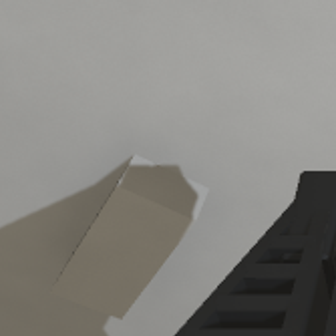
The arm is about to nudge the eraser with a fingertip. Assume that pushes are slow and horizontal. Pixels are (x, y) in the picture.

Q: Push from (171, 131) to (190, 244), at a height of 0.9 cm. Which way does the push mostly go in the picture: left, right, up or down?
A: down

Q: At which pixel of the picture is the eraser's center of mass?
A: (127, 241)

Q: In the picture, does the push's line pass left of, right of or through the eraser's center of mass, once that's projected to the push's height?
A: Right of it

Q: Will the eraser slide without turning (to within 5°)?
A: No.
